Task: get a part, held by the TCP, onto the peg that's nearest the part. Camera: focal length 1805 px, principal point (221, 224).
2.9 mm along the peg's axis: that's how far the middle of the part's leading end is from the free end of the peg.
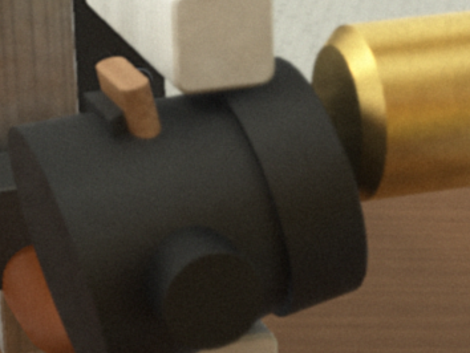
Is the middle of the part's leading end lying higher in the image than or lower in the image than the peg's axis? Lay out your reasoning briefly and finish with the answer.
Leading end at (314, 173), peg at (335, 115)
Gap along the axis ≈ 2.9 mm
Pushed straight on, it lands at (338, 170)
Its miss has a component of 54.6 px toward the bottom of the picture
Scale that way ≈ 9.03 px/mm
Offset = 54.6 / 9.03 = 6.0 mm
Answer: Lower

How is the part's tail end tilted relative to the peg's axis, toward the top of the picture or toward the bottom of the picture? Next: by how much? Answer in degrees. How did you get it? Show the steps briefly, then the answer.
Leading end at (314, 173)
30 mm back along its center line: (60, 263)
If it were straight, that would be at (49, 208)
The difference has a component of 56.4 px toward the bottom of the picture
At about 9.38 px/mm, that's 56.4 / 9.38 = 6.0 mm
Its tail end leans asin(6.0 / 30) = 12° that way, so its leading end points toward the top of the picture
Answer: Down, 12 deg

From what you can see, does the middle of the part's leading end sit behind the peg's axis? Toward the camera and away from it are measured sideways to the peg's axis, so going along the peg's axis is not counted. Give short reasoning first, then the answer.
Leading end at (314, 173), peg at (335, 115)
Gap along the axis ≈ 2.9 mm
Pushed straight on, it lands at (338, 170)
Its miss has a component of 3.8 px away from the viewer
Scale that way ≈ 3.14 px/mm
Offset = 3.8 / 3.14 = 1.2 mm
Answer: Yes

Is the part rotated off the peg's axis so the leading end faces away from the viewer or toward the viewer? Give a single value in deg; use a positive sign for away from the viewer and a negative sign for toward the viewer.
-3
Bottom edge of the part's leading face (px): (352, 289)
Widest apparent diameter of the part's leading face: 247 px
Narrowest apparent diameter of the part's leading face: 70 px
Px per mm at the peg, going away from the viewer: 3.2
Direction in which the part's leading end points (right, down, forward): [0.92, -0.33, 0.23]
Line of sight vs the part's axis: 74 deg
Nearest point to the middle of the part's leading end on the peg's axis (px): (310, 118)
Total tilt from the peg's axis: 12 deg
